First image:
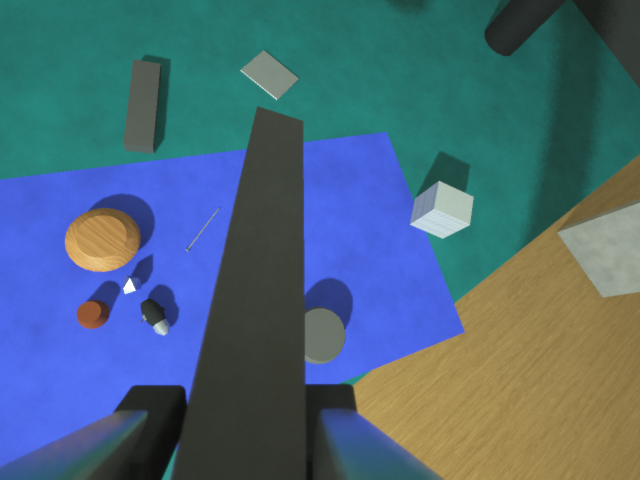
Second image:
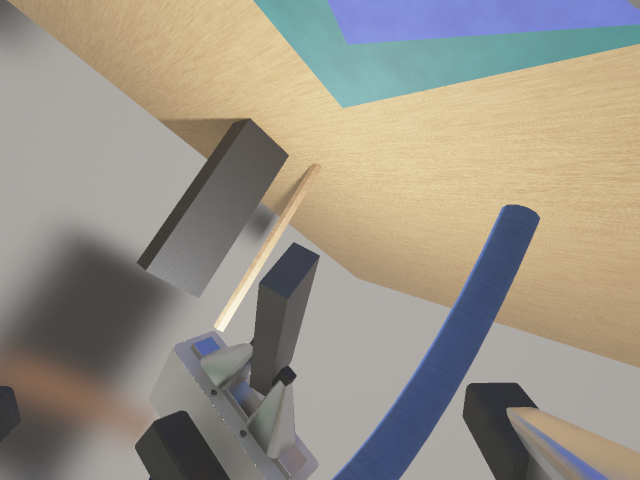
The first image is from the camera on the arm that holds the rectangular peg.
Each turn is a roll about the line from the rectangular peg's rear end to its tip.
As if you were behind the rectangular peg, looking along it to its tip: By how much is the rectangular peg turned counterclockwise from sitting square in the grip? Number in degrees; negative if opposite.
-19
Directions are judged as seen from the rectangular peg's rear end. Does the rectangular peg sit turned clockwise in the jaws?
Yes
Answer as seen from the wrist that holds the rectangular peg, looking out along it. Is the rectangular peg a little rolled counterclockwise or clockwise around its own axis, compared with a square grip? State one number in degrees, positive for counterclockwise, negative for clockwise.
-19
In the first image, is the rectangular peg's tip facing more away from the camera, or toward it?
Away
